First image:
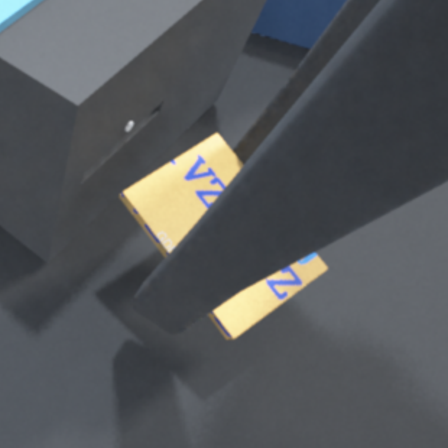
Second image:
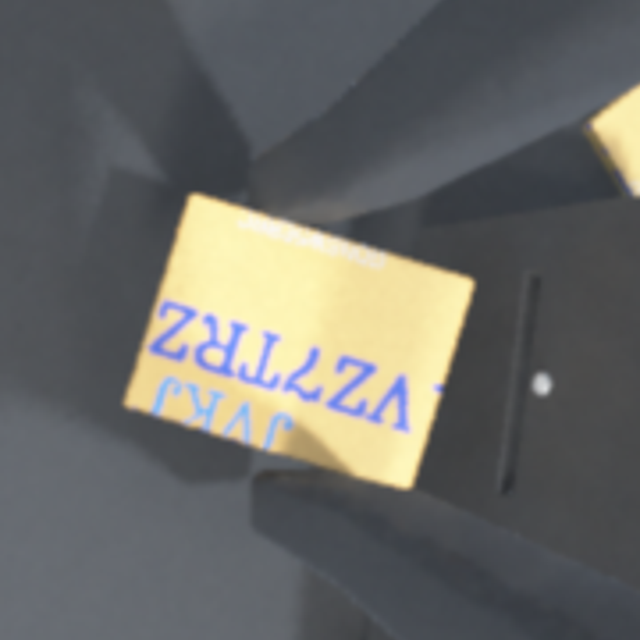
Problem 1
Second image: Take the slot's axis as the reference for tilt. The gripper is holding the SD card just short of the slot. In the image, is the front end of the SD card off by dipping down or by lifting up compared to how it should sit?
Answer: down

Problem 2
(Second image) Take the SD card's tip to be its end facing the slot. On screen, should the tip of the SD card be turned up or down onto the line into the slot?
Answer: up

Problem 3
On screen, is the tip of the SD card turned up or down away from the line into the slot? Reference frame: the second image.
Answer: down

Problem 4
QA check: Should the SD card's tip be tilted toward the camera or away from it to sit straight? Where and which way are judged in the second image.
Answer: The tip should be tilted 18° away from the camera.

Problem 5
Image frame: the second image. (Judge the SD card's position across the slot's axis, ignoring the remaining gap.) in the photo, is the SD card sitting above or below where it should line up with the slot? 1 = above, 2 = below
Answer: 2

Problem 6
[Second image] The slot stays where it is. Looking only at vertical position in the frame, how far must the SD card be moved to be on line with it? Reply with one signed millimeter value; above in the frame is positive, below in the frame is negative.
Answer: +1.6 mm
